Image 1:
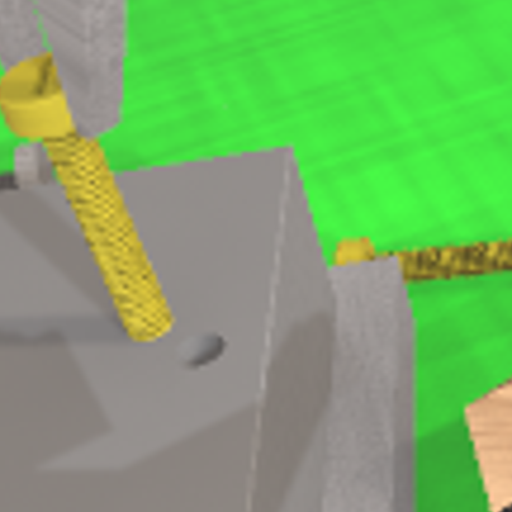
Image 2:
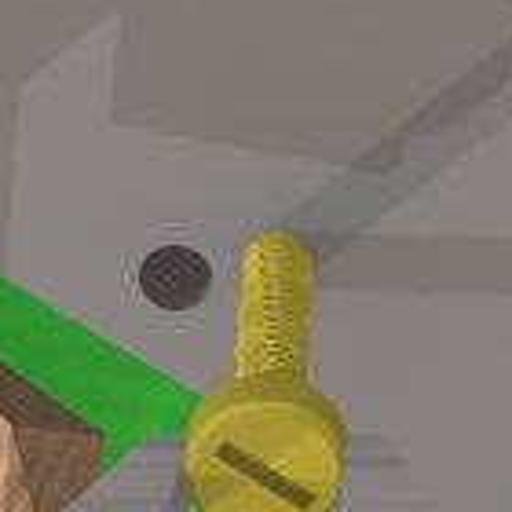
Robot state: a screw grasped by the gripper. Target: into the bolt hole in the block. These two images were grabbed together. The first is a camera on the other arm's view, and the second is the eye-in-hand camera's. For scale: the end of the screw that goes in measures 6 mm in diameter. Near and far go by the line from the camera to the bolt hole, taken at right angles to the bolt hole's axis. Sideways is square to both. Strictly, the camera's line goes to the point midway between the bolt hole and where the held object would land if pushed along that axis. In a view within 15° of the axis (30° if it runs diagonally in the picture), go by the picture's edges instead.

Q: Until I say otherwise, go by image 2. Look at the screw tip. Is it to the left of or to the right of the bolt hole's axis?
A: Right
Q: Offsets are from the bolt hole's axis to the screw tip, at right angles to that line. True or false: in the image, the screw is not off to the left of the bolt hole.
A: True
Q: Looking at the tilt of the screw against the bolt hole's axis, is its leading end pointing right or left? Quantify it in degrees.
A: 1° right
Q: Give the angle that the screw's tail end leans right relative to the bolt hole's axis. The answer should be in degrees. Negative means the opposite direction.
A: -1
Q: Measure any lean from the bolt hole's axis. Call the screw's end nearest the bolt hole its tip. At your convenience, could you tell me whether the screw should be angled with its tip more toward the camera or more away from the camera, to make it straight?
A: Toward
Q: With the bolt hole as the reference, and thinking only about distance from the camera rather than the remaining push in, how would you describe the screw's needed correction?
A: Further from the camera
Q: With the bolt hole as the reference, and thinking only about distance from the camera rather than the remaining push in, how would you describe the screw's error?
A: Closer to the camera than the target
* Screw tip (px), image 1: (150, 326)
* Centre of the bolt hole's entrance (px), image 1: (199, 350)
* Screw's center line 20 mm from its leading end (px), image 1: (99, 207)
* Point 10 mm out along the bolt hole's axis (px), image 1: (177, 289)
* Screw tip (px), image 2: (277, 261)
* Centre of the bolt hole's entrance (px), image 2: (175, 278)
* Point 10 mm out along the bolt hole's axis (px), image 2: (170, 329)
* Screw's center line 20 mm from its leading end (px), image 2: (272, 355)
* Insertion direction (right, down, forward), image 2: [-0.15, -0.48, 0.87]
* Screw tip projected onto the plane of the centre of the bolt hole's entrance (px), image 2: (277, 259)
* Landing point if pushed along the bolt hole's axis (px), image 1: (151, 328)
